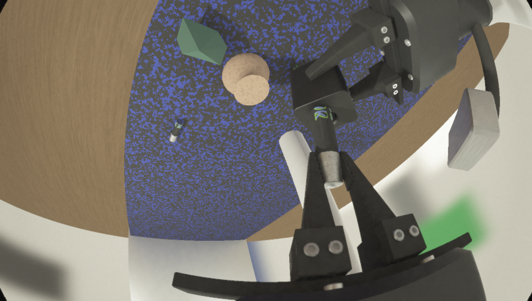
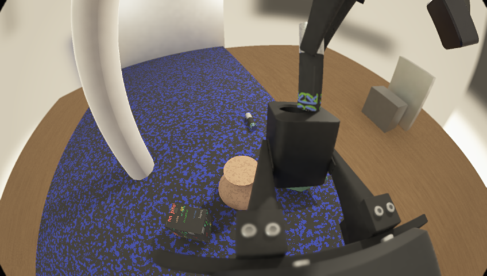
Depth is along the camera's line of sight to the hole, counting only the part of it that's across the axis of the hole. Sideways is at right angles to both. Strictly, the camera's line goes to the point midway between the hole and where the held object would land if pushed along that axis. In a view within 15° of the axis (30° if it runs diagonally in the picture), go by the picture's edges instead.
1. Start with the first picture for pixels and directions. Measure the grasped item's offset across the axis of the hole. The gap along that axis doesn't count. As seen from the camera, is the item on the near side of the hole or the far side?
near
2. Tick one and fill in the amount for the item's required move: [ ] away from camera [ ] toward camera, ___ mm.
Away from camera, 10 mm
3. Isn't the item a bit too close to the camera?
Yes
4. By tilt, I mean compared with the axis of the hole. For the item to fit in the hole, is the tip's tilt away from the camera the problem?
No
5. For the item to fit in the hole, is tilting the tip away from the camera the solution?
Yes
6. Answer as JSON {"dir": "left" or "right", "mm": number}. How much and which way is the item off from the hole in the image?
{"dir": "left", "mm": 3}
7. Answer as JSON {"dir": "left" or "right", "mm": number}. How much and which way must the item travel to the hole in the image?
{"dir": "right", "mm": 3}
